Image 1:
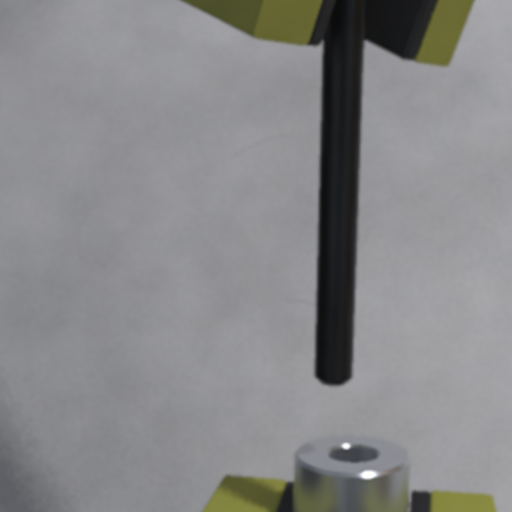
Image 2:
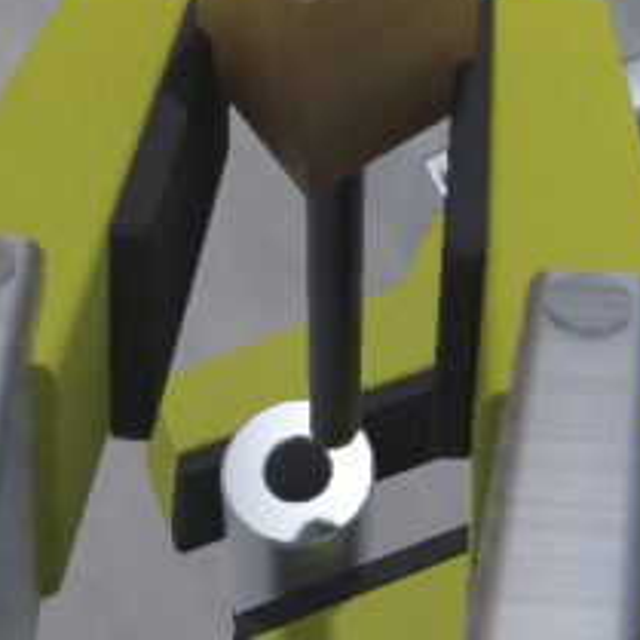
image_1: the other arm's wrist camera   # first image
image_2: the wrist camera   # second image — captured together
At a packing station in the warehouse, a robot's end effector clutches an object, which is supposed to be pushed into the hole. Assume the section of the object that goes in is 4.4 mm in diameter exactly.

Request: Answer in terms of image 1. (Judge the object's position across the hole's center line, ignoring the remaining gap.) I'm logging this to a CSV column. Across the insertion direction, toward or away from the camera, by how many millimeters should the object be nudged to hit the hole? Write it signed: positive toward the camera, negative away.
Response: -2.4
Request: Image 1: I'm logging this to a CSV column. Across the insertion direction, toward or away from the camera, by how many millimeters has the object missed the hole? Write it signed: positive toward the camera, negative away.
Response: 2.4
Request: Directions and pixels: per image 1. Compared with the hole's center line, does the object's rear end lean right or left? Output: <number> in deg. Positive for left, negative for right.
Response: 0
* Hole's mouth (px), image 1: x=353, y=453
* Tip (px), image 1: x=333, y=382
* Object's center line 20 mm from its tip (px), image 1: x=338, y=205
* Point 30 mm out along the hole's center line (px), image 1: x=362, y=198
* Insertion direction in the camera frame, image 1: [-0.05, 0.97, 0.24]
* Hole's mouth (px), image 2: x=298, y=469
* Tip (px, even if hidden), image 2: x=334, y=430
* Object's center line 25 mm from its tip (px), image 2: x=335, y=272
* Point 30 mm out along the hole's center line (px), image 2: x=293, y=289
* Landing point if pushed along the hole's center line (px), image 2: x=334, y=480
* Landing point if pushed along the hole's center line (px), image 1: x=330, y=459
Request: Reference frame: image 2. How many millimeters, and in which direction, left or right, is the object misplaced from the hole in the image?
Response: 3.3 mm, right
